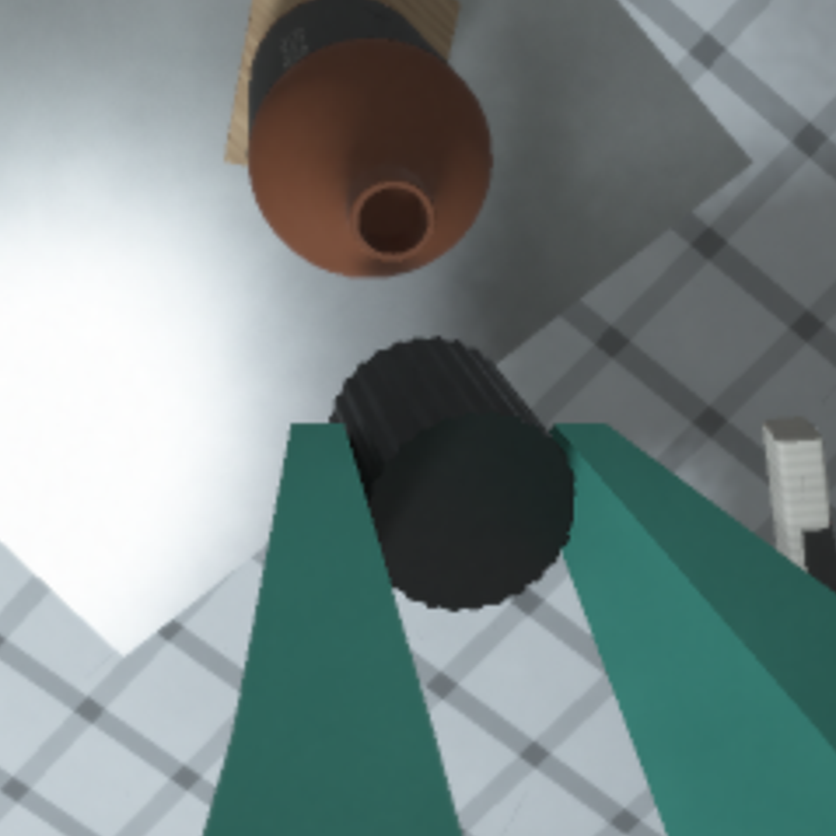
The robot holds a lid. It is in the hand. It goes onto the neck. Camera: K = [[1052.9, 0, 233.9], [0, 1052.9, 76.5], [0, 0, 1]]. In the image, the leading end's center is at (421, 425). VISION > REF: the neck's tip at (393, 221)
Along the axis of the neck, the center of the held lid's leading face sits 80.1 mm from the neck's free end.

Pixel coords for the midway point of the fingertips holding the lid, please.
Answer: (444, 462)
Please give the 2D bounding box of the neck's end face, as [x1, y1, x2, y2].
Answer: [350, 179, 436, 261]
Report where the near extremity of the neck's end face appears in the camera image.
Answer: (379, 182)
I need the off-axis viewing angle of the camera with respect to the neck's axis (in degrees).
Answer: 21
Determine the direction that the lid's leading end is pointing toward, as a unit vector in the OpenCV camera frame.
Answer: [-0.12, -0.19, 0.97]
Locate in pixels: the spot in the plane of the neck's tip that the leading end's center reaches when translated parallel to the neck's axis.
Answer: (356, 205)
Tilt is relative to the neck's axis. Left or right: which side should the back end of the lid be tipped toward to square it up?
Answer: Left
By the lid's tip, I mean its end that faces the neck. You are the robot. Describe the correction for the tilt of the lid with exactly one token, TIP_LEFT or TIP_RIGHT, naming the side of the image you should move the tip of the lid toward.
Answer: TIP_RIGHT
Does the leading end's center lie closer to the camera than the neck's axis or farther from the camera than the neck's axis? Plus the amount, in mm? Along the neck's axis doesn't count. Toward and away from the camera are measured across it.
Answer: 5.3 mm closer
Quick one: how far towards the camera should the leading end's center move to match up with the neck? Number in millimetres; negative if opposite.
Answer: -5.3
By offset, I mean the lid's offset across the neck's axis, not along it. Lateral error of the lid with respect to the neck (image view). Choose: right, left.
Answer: Left
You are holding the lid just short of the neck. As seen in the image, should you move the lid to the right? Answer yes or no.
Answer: Yes
